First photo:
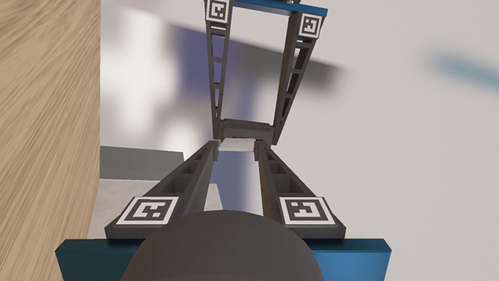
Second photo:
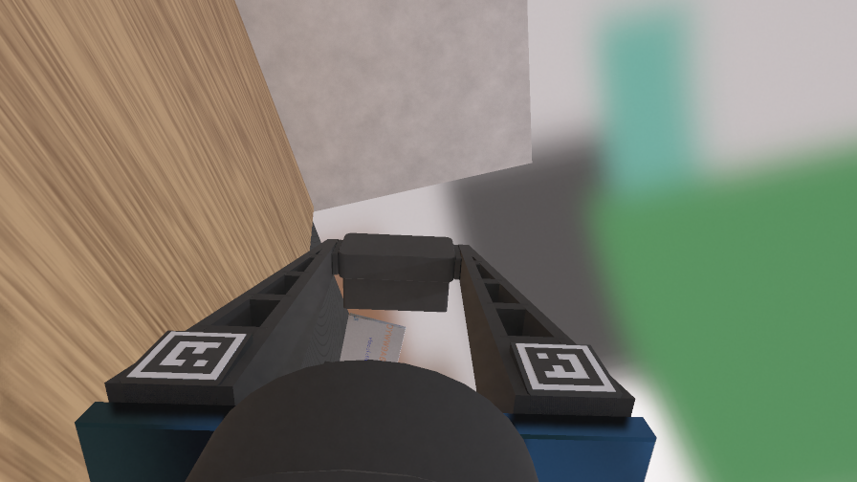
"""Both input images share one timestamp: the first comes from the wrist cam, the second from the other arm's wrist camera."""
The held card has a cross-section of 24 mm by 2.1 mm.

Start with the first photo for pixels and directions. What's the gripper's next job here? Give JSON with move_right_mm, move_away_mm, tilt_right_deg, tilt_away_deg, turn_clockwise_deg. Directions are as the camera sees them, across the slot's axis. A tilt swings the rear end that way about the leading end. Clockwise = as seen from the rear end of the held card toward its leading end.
{"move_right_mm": 5.7, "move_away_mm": 5.8, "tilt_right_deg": 7, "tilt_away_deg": 9, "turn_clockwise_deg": 7}
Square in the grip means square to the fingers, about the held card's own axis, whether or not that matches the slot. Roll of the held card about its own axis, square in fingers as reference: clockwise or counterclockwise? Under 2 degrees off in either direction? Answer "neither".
neither
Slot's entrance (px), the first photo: (247, 140)
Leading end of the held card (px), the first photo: (240, 139)
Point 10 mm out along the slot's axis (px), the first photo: (248, 145)
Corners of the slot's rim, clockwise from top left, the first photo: (232, 136), (263, 140), (262, 144), (231, 141)
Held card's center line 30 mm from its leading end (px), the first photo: (236, 149)
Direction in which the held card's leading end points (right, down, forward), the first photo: [0.07, -0.23, 0.97]
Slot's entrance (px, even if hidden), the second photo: (396, 298)
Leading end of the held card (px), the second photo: (377, 320)
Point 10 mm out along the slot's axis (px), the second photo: (395, 319)
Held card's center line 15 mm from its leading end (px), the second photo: (370, 352)
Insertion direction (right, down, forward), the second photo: [0.05, -0.92, -0.38]
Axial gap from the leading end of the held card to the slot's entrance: 8.7 mm
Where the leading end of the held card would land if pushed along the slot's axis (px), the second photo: (377, 302)
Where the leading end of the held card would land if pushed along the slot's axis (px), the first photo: (239, 136)
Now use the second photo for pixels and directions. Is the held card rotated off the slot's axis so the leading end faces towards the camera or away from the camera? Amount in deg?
Away, 5 degrees
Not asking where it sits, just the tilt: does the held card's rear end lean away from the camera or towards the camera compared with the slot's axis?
Towards
